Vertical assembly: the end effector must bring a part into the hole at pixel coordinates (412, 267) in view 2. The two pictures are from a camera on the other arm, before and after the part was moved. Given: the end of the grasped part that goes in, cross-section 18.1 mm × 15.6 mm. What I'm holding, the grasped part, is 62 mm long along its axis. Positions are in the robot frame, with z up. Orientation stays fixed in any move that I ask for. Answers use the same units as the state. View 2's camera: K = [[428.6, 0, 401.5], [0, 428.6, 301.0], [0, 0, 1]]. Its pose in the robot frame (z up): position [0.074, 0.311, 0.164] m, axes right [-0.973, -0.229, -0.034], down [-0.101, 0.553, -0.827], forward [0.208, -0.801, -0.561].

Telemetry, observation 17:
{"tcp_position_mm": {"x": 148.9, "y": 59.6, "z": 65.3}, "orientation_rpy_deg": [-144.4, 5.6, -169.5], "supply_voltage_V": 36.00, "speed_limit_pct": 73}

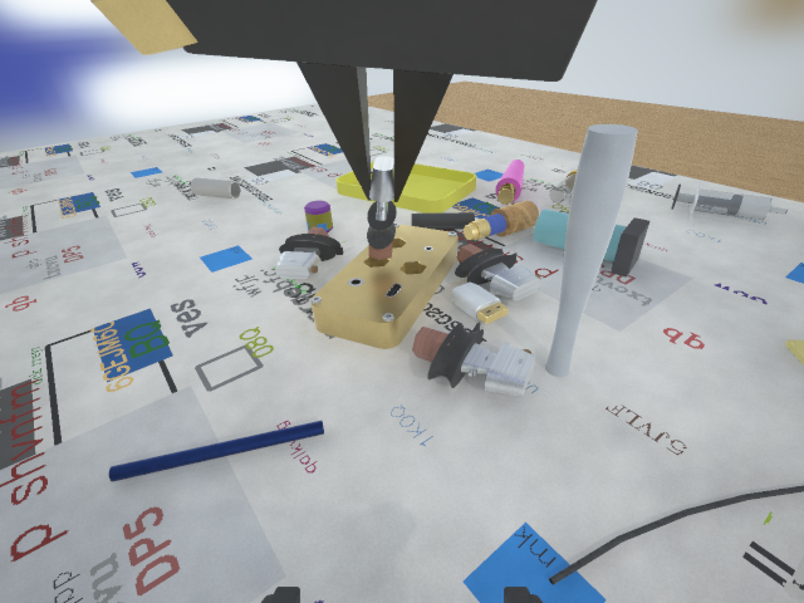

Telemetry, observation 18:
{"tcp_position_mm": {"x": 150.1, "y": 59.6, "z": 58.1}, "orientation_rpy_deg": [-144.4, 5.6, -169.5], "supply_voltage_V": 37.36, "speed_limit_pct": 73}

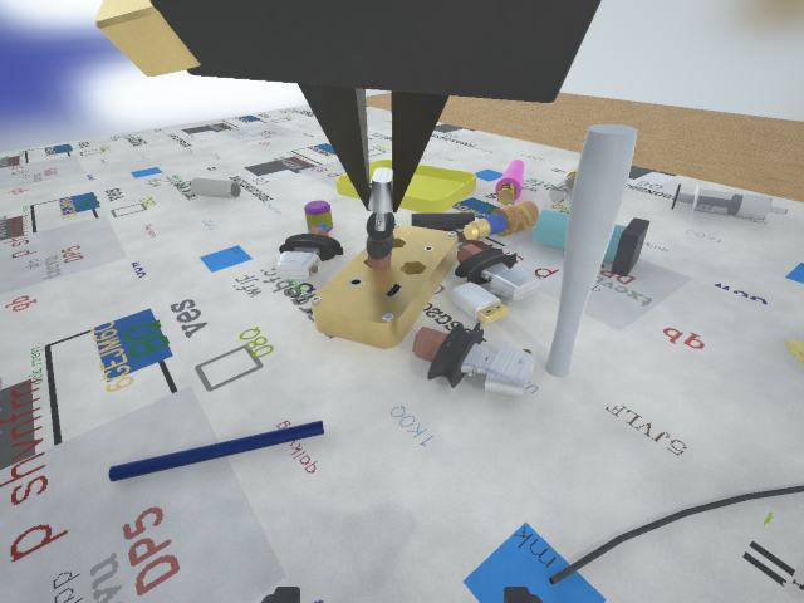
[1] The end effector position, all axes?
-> {"x": 150.1, "y": 59.6, "z": 58.1}

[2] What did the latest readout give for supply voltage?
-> 37.36 V
